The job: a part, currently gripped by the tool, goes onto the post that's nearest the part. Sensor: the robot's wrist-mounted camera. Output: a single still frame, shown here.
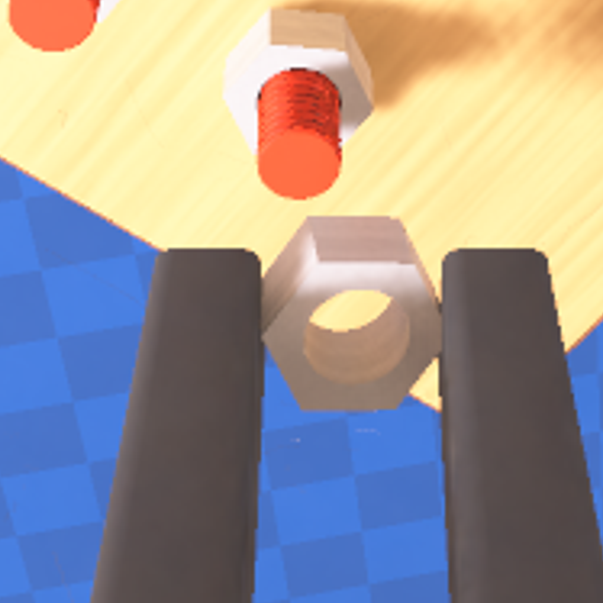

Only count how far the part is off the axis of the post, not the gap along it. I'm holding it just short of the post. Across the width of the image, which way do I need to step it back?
To the left.

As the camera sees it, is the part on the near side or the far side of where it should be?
the near side

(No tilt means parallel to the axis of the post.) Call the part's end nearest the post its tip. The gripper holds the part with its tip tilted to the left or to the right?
The tip is tilted to the left.

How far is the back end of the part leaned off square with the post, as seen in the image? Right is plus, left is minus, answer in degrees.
6.2°

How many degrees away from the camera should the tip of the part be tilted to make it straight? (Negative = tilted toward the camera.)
-7.4°

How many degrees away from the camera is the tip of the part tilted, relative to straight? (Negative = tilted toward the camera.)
7.4°

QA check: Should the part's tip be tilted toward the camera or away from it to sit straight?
The tip should be tilted 7.4° toward the camera.
